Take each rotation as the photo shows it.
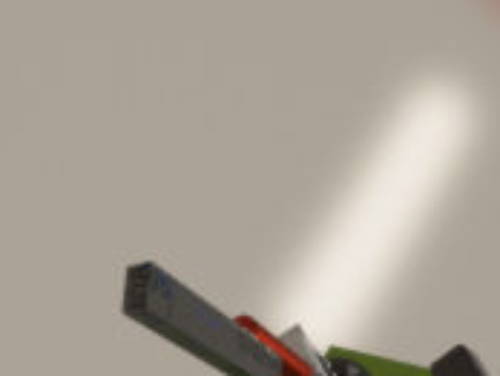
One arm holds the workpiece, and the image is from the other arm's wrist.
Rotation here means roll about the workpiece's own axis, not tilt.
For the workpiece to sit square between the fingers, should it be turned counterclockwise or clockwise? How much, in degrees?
Counterclockwise, 27.5 deg
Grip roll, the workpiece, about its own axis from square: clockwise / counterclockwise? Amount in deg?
Clockwise, 27.5 deg
